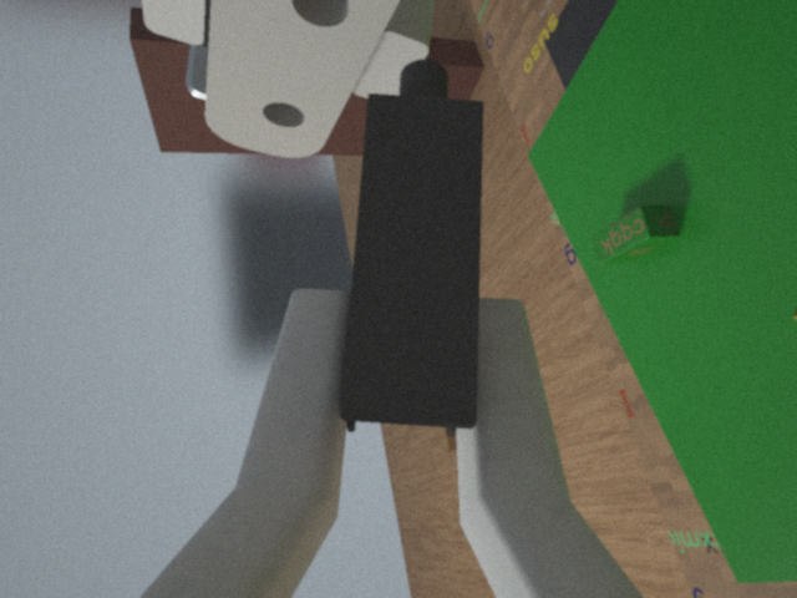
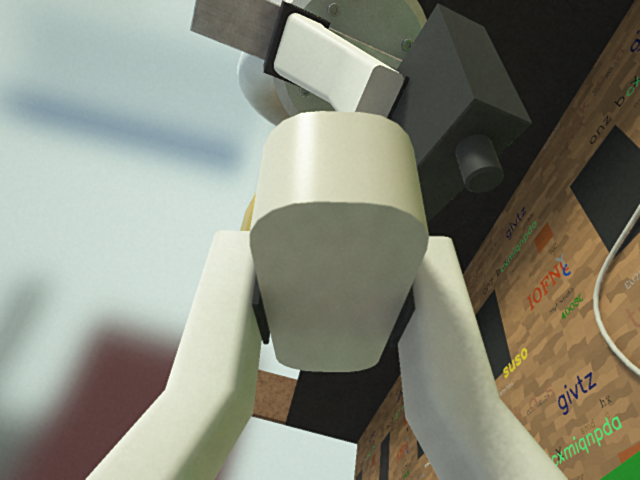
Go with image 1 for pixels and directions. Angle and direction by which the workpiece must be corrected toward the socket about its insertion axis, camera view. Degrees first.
22° clockwise
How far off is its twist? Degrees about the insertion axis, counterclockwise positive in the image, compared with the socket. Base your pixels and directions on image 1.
+22
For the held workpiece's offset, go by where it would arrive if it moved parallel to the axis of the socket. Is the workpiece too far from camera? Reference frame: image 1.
Yes
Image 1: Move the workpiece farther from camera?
No
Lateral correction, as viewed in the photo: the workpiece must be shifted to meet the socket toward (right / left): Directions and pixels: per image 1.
Left
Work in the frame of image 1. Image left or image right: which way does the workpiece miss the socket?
Image right
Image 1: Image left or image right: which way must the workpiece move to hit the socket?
Image left
